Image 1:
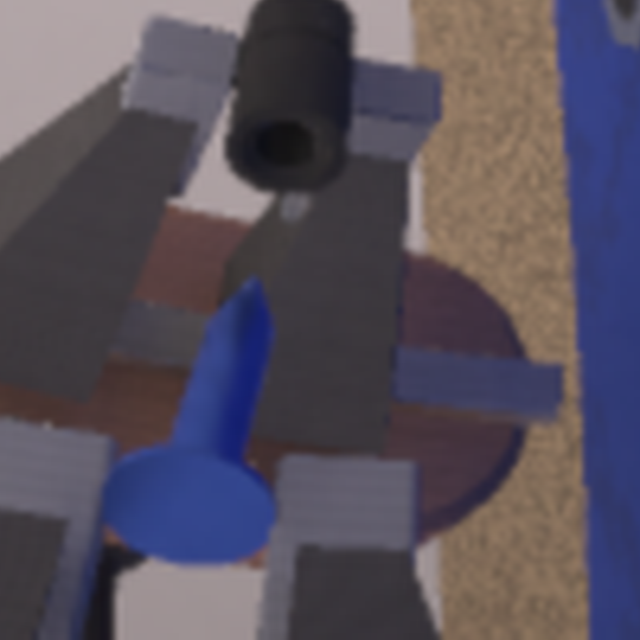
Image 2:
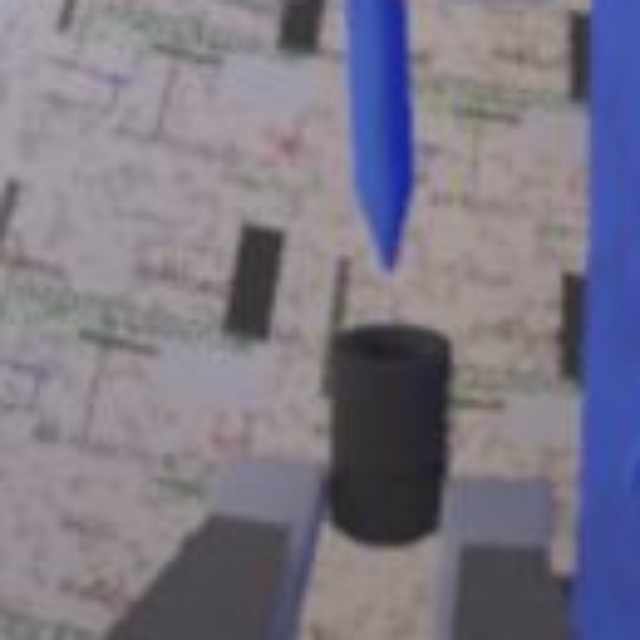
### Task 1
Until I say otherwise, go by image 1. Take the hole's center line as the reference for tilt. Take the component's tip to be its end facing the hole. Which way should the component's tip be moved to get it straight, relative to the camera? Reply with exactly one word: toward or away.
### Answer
toward
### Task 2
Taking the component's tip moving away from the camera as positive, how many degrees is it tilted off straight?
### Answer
10°
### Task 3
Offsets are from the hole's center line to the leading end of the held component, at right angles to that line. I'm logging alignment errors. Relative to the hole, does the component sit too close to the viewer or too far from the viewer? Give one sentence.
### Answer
It sits too far from the viewer.
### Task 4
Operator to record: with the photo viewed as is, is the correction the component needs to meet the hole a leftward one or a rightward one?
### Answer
Rightward
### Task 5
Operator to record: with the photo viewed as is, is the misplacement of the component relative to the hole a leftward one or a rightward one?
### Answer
Leftward
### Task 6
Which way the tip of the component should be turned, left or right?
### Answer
It should be turned to the left.
